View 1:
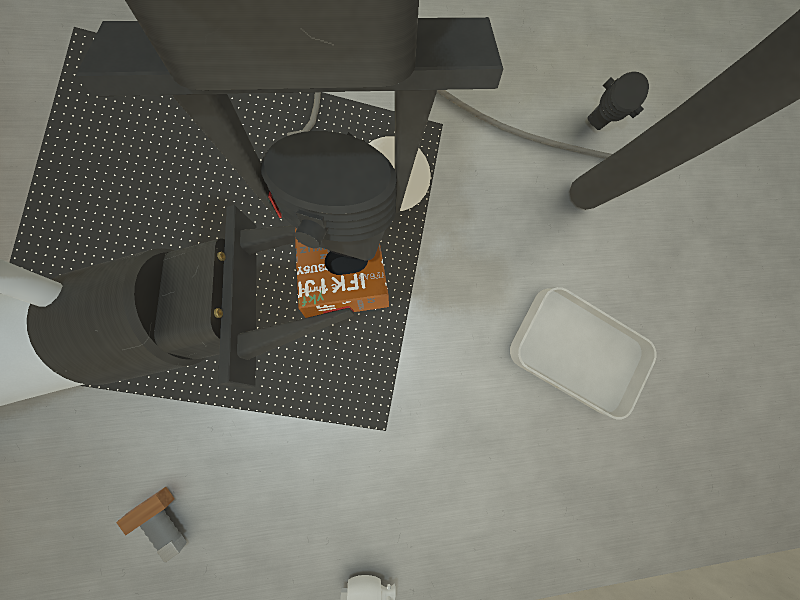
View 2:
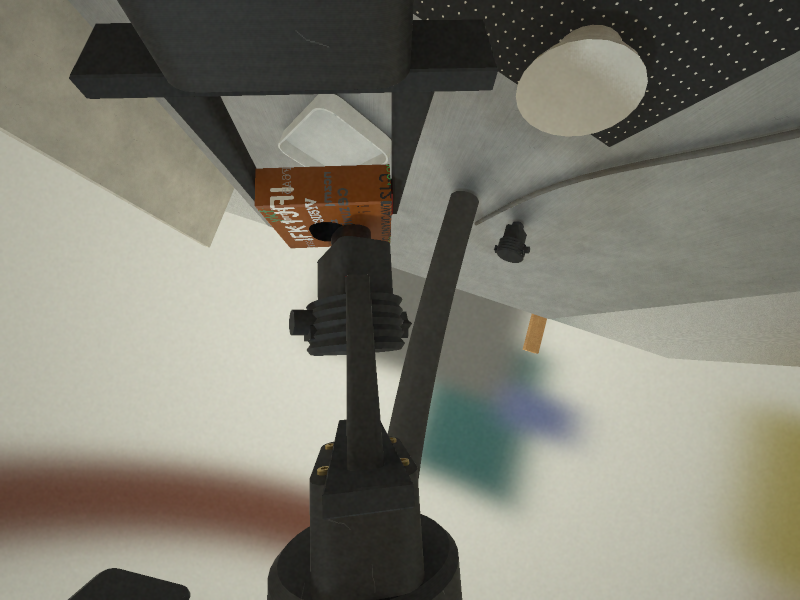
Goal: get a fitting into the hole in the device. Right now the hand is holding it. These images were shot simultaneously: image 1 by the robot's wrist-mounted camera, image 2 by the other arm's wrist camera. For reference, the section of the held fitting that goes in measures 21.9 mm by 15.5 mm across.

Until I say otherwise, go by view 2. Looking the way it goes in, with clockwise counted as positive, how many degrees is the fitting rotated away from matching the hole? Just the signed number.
+27.1
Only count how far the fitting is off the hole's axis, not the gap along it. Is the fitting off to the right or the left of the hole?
It's off to the right.
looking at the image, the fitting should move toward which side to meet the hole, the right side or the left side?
the left side
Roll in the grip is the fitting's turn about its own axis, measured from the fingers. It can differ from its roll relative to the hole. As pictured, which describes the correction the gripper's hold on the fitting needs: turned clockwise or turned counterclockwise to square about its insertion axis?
It needs to be turned counterclockwise.
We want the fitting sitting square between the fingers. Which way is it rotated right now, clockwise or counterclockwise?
Right now it's rotated clockwise, by 21.0°.
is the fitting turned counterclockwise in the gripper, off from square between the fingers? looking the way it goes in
no
